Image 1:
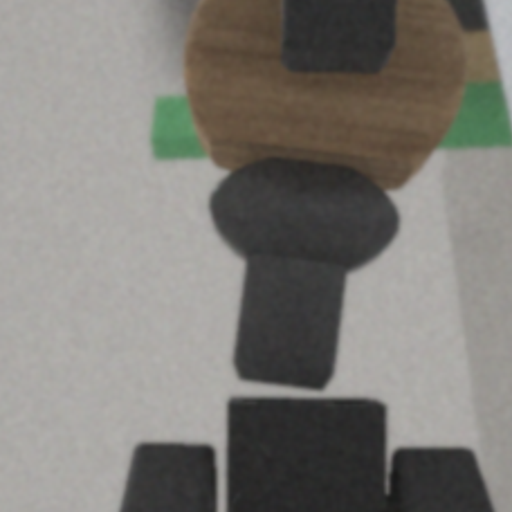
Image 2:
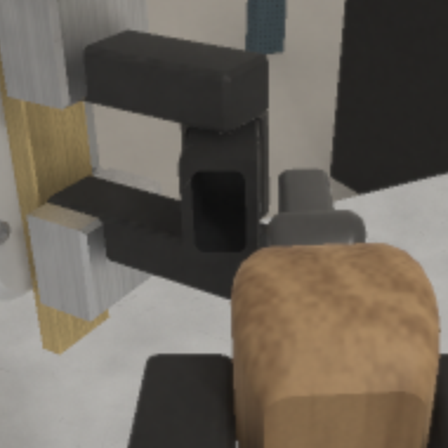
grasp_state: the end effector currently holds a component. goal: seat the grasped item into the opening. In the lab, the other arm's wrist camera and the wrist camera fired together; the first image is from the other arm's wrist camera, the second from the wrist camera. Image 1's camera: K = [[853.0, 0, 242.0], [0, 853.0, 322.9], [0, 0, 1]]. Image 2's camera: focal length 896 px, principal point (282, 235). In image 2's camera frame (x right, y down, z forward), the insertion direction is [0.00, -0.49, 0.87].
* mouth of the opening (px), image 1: (304, 400)
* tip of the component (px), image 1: (280, 386)
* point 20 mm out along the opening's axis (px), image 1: (306, 243)
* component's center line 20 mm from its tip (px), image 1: (298, 249)
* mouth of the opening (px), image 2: (219, 212)
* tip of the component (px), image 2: (301, 200)
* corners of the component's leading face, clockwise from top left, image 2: (281, 169), (322, 168), (320, 229), (281, 230)
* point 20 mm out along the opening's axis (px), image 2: (210, 275)
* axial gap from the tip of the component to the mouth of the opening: 1.0 mm
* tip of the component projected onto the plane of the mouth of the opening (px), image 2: (301, 197)
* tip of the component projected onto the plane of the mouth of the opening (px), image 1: (280, 393)

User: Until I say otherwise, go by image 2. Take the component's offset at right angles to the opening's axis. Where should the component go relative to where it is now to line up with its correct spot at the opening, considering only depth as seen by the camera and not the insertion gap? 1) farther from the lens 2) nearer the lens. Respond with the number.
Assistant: 1

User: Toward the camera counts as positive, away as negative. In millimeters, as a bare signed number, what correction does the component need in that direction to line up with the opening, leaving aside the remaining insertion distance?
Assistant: -3.7

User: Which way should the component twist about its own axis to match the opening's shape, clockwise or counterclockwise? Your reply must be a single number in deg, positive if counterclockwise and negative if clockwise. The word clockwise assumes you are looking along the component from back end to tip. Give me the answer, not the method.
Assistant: 0

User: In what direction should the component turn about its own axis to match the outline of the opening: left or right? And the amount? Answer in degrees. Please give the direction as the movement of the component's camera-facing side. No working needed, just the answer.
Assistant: 0°

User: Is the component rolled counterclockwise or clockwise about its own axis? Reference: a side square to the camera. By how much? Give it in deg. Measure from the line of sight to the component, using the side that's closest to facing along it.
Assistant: 7° clockwise

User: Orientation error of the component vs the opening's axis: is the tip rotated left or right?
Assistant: left

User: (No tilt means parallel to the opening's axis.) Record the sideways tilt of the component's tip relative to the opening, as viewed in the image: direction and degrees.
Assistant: Left, 4°

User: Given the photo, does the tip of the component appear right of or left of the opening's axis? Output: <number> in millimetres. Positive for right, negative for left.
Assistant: +13.5

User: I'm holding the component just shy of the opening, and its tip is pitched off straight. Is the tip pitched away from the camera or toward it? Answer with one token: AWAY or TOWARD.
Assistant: TOWARD

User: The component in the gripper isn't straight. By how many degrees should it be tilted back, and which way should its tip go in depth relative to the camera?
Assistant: 7°, tip away from the camera
